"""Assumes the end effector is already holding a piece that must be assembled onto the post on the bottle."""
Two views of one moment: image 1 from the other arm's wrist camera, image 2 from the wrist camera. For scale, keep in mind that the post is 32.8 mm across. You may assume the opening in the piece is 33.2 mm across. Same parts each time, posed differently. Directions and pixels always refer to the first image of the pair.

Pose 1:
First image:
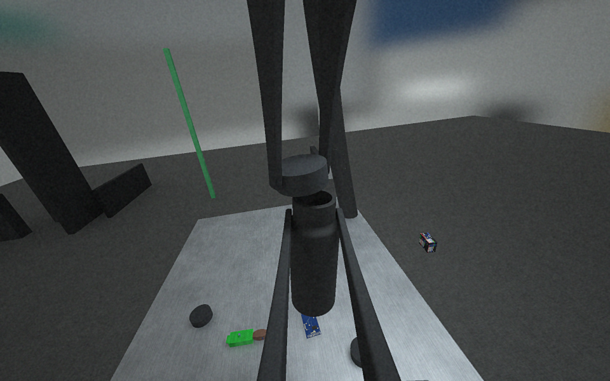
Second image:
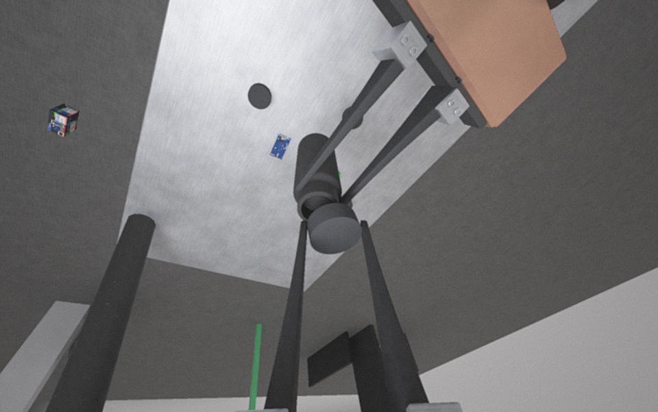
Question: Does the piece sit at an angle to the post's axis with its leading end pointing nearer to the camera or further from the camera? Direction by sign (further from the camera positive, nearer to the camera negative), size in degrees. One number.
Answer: 4

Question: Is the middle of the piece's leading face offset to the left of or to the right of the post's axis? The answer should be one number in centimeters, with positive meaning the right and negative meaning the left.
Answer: -0.84

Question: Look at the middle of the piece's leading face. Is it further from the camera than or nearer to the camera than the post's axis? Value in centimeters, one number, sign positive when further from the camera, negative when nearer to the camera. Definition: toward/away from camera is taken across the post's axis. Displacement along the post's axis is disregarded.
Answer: -0.49
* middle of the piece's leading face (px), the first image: (302, 183)
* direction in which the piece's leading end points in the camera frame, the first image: [0.14, 0.86, 0.49]

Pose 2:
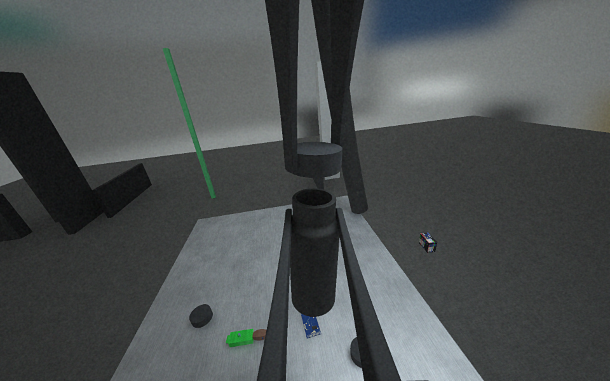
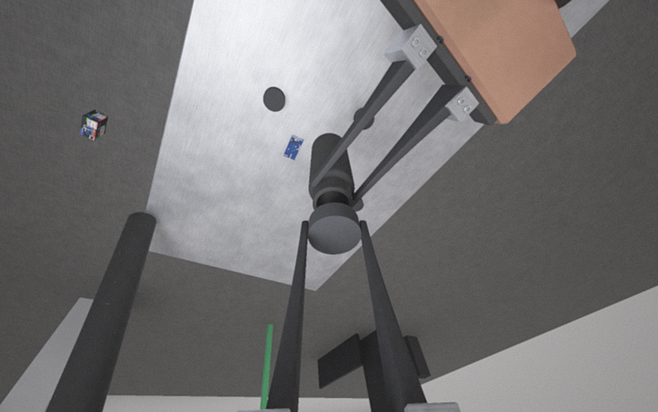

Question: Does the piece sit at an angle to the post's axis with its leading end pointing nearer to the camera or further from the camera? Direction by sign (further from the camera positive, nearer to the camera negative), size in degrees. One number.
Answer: 0

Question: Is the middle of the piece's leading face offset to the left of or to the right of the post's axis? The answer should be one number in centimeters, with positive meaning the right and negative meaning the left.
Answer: 0.00

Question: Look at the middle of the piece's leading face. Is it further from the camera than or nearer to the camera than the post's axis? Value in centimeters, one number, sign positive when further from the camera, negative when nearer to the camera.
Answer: 0.00
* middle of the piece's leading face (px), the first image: (314, 168)
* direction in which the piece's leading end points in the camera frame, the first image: [0.00, 0.90, 0.43]

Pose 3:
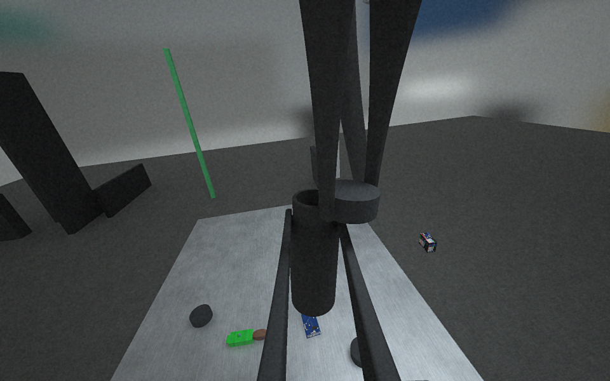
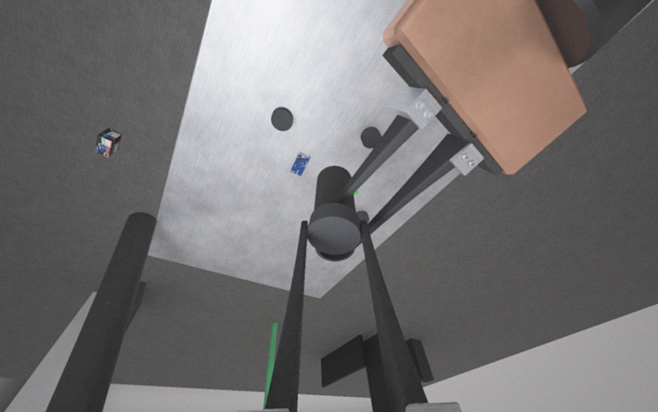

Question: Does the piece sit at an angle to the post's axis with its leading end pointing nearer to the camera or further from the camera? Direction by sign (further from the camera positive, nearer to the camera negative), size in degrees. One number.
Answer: -3

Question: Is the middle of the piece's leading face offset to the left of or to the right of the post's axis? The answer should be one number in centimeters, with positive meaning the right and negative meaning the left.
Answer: 2.33

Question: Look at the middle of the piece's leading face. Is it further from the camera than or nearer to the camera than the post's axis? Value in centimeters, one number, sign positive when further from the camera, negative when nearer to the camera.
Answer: -1.99
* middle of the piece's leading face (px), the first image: (347, 210)
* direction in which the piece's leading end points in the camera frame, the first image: [-0.03, 0.93, 0.38]

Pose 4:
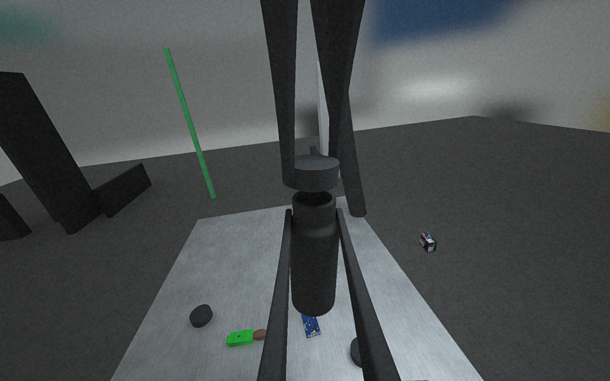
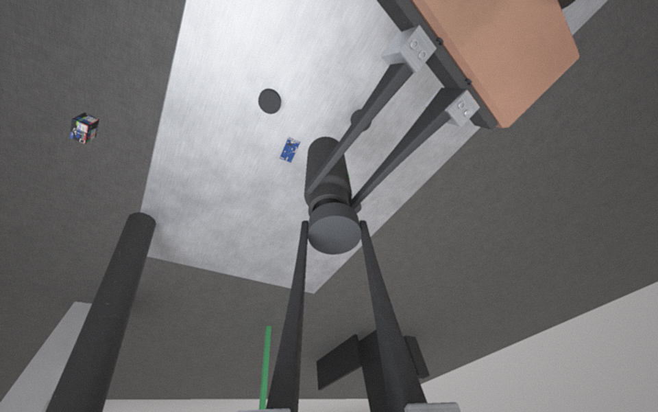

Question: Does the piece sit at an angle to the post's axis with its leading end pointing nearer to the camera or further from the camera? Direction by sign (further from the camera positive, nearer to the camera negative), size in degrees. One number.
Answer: 0

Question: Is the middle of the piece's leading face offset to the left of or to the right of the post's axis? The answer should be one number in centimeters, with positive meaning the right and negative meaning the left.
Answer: -0.17

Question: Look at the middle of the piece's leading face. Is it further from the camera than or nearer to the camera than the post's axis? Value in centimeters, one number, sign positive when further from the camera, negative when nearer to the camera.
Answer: -0.24
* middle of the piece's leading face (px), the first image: (311, 181)
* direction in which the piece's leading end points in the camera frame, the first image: [0.00, 0.91, 0.42]

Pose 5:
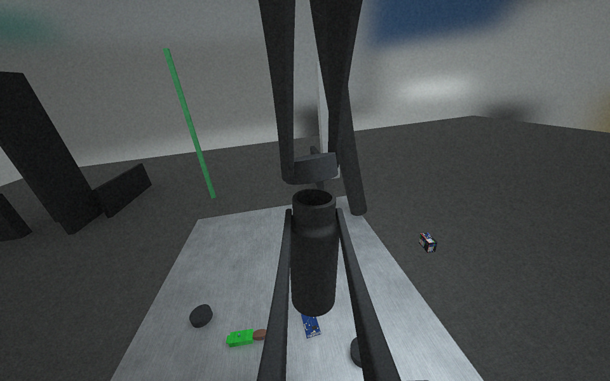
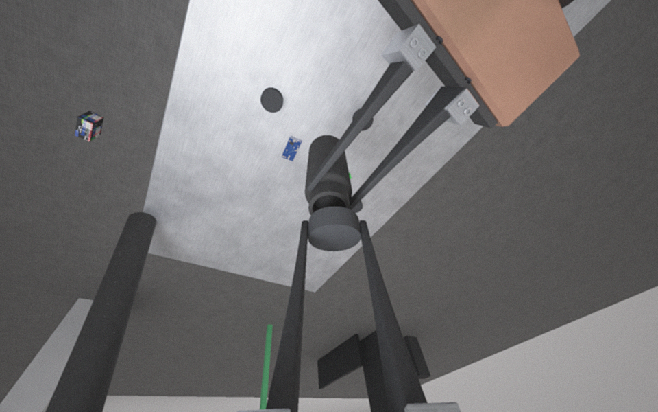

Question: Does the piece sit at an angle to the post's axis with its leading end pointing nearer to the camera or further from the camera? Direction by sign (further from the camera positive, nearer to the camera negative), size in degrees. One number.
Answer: -11

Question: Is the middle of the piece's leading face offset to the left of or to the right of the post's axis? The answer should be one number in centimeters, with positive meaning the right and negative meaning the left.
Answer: -0.16

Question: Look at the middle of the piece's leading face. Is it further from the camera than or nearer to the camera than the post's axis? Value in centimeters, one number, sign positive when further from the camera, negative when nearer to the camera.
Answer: -0.25
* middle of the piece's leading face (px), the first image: (312, 178)
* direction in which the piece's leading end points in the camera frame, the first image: [0.17, 0.96, 0.24]

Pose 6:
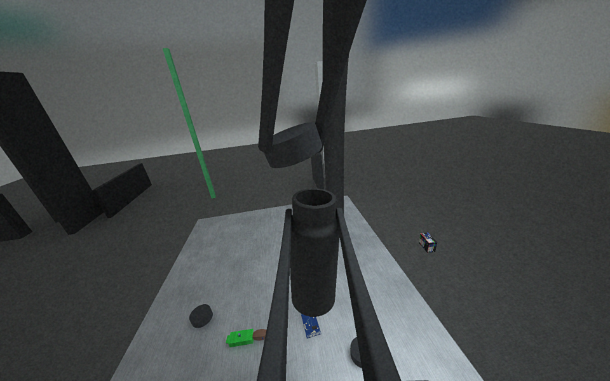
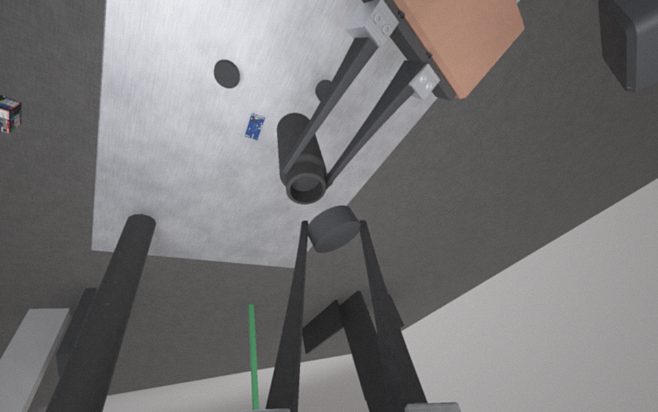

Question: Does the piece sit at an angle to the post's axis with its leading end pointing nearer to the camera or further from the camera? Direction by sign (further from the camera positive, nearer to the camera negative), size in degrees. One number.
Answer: 2

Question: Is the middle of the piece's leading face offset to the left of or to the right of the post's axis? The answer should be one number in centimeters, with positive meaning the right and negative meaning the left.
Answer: -1.25

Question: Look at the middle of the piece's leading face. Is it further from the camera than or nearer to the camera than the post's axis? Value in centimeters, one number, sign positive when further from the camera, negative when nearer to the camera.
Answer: -0.46
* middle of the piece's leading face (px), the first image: (295, 154)
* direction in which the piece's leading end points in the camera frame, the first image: [0.34, 0.83, 0.44]
